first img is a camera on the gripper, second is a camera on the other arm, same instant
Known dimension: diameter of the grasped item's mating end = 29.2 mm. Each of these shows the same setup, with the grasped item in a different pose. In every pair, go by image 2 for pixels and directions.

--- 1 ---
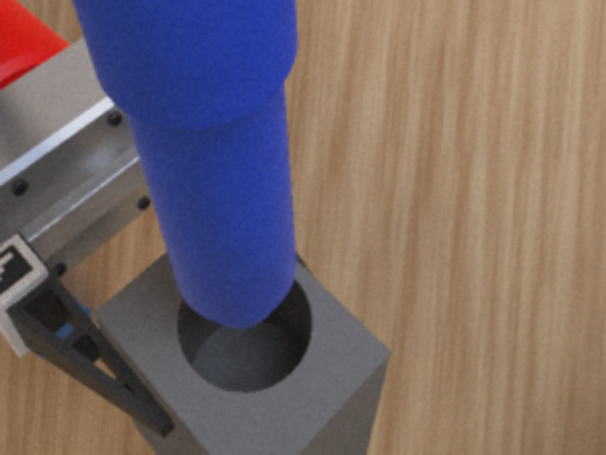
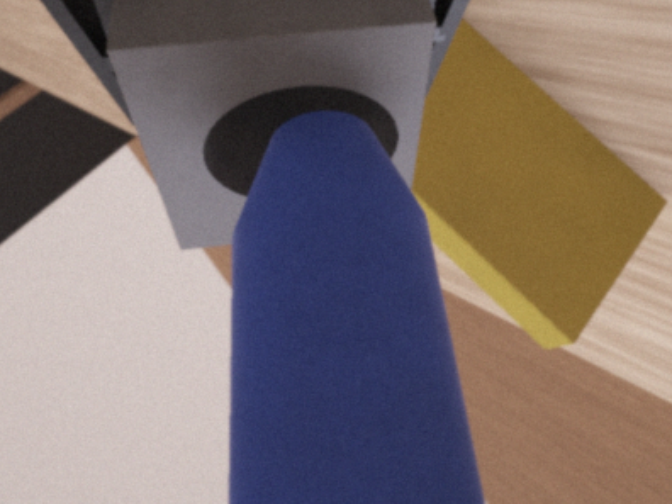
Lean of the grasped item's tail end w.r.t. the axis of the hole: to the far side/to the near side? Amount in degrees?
2° to the near side
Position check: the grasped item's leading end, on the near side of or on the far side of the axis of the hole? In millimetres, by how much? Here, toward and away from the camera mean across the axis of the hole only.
4.6 mm to the near side
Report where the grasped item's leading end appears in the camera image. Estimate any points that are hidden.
(322, 145)
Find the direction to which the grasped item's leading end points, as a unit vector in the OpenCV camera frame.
[-0.11, -0.74, 0.66]

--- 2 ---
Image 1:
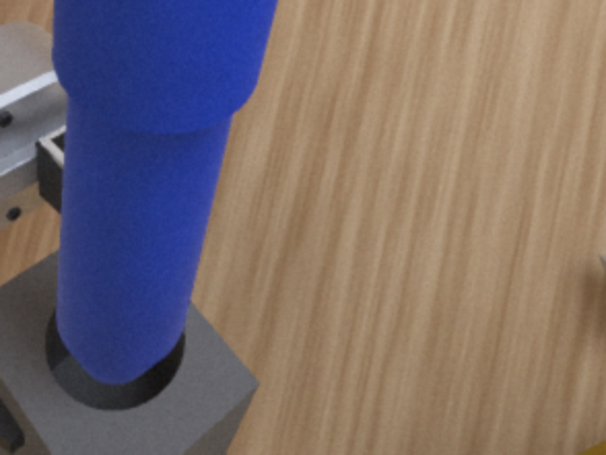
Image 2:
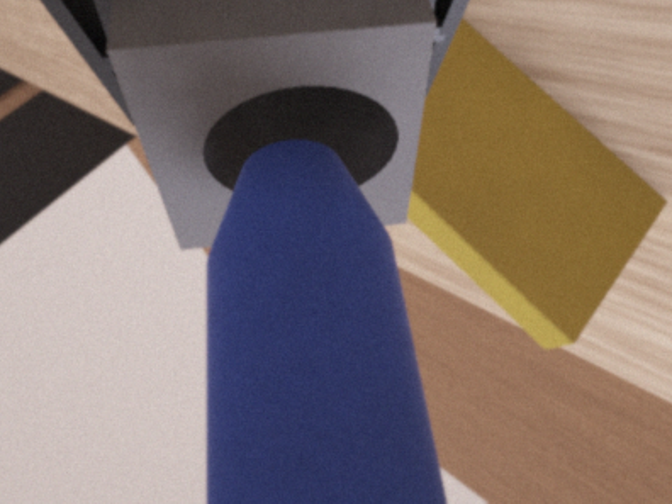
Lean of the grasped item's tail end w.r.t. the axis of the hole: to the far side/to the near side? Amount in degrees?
3° to the near side
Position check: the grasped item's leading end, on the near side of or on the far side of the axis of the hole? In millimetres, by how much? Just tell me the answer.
2.7 mm to the far side
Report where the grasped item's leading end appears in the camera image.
(291, 172)
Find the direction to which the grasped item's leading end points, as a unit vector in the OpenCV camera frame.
[-0.15, -0.72, 0.68]

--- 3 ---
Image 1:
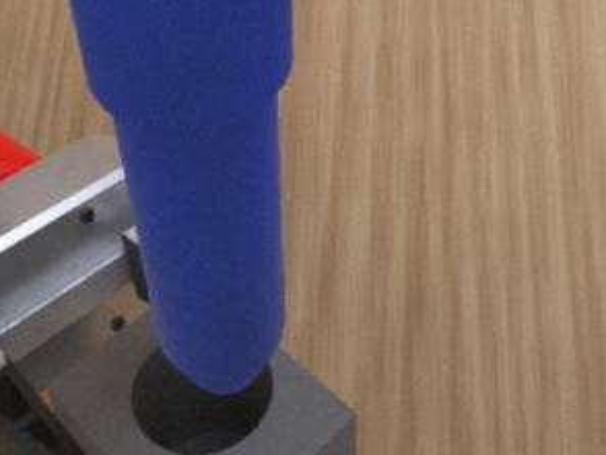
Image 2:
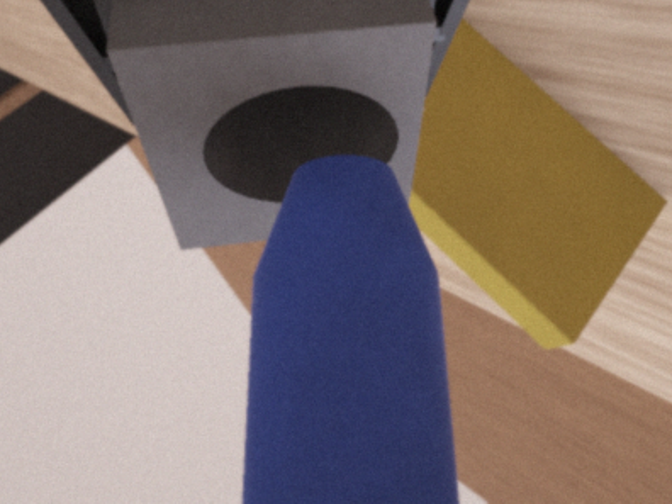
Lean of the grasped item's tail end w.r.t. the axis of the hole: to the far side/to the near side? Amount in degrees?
9° to the far side
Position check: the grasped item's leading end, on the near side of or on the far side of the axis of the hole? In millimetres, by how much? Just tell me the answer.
1.9 mm to the far side
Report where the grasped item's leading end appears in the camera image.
(343, 177)
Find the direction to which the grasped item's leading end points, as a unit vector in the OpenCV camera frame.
[-0.03, -0.86, 0.52]

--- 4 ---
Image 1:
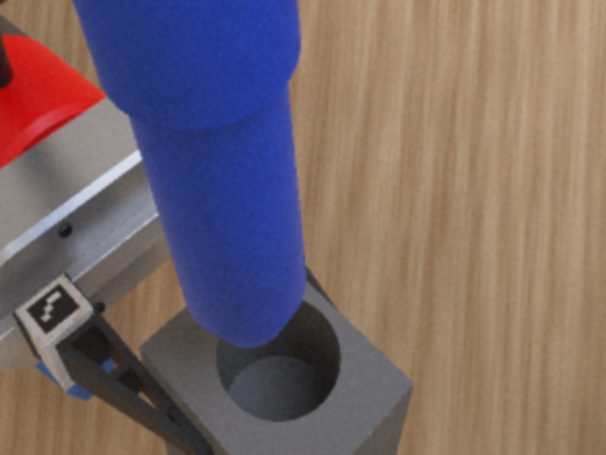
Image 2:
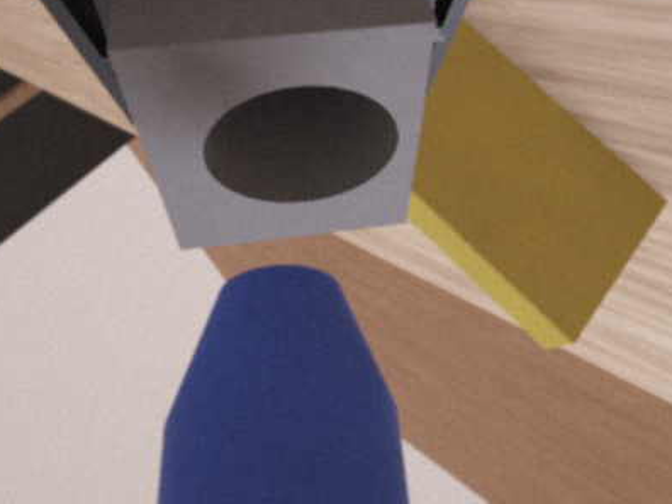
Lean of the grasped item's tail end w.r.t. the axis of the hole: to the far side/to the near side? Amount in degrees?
2° to the near side
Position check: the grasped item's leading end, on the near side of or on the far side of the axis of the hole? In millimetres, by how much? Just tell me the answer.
3.7 mm to the near side
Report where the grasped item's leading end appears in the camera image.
(280, 294)
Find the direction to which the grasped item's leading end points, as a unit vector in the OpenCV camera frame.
[-0.10, -0.74, 0.67]
